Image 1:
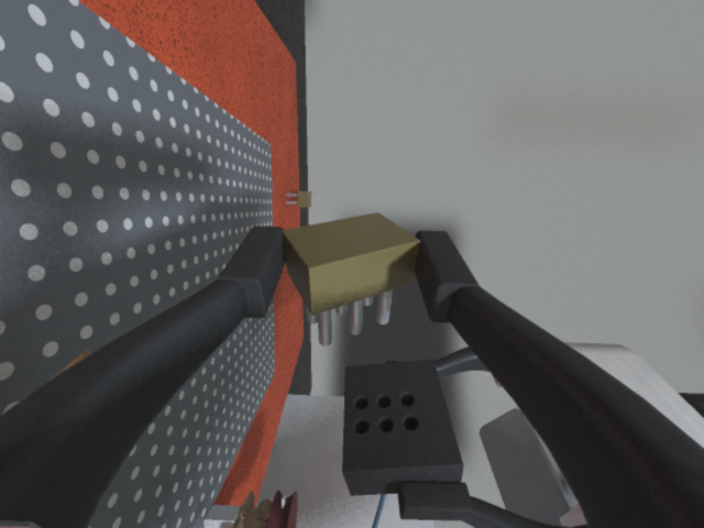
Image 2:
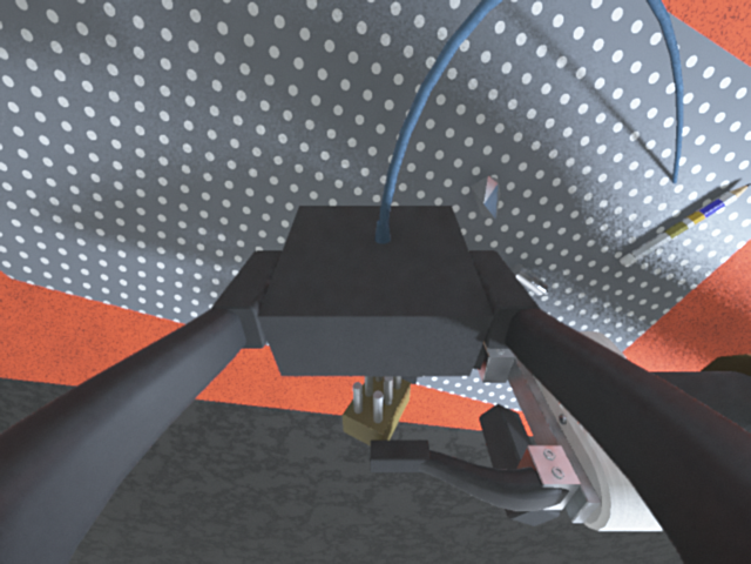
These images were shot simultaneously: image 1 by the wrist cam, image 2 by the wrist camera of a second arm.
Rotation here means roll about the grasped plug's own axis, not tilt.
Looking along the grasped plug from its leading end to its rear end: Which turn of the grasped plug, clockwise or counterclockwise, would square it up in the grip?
Counterclockwise
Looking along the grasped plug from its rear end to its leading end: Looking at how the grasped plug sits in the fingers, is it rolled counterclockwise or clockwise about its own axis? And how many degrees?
28° counterclockwise
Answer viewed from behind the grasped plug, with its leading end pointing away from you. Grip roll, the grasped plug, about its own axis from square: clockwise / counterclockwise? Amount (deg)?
28° counterclockwise
